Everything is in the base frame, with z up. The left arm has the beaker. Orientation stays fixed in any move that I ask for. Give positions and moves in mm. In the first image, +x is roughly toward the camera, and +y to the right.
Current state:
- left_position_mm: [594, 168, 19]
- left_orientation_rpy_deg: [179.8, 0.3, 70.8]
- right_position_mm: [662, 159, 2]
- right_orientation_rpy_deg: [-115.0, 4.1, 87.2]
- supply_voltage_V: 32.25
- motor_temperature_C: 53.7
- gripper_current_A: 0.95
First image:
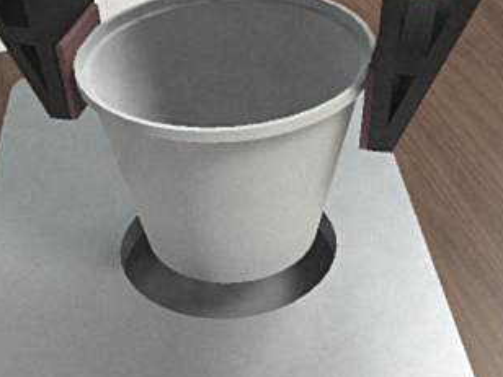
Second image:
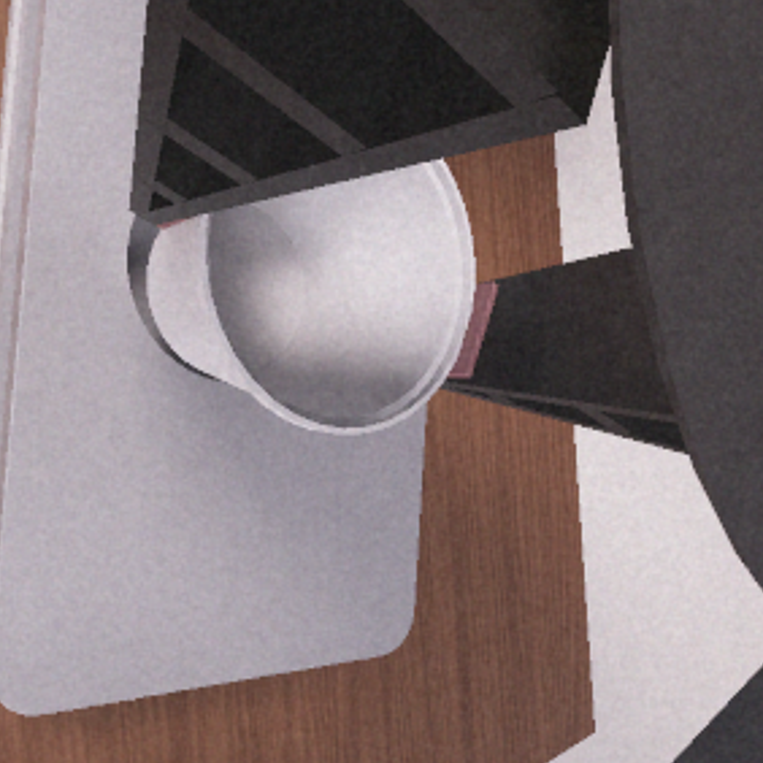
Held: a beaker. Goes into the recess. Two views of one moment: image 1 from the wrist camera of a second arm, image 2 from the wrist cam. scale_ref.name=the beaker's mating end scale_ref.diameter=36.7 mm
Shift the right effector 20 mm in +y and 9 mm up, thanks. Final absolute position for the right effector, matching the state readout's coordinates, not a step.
[662, 179, 11]
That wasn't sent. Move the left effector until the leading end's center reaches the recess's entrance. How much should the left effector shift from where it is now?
[4, -1, -1]
